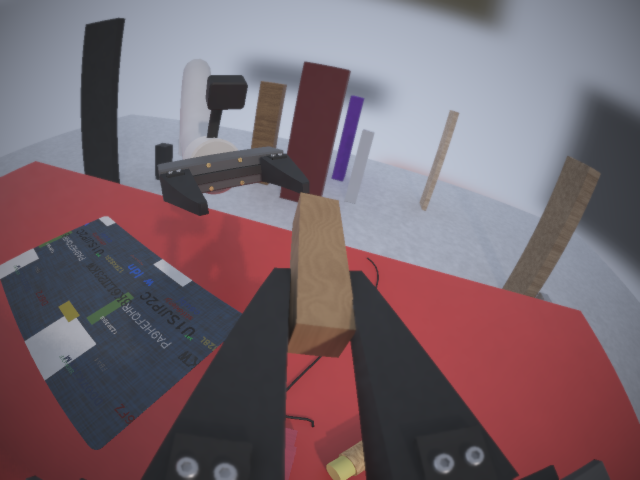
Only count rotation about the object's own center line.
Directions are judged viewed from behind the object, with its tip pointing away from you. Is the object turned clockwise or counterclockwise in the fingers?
clockwise
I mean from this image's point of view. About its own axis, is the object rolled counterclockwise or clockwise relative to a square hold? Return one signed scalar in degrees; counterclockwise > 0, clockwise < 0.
-10
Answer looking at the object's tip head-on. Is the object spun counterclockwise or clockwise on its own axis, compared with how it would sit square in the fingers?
counterclockwise
